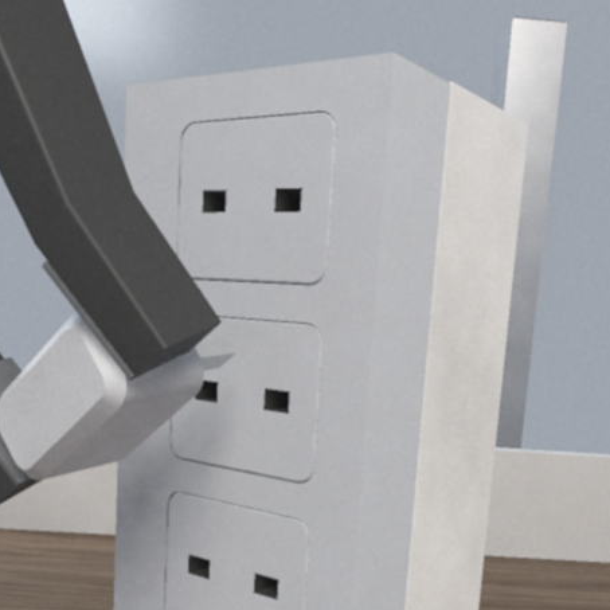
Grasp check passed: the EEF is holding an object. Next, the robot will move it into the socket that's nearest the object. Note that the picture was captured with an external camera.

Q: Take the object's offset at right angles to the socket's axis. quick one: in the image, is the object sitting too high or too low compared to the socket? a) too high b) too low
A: a

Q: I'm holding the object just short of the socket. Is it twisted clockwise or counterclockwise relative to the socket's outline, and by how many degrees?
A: Counterclockwise, 38 degrees.

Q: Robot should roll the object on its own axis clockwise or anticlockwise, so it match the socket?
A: clockwise

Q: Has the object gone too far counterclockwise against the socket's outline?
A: Yes

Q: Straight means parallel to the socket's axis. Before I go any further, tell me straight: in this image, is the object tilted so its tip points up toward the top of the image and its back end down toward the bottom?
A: Yes

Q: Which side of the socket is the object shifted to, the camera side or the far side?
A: The far side, 4.3 mm.

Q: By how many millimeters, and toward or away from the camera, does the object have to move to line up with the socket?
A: 4.3 mm toward the camera.
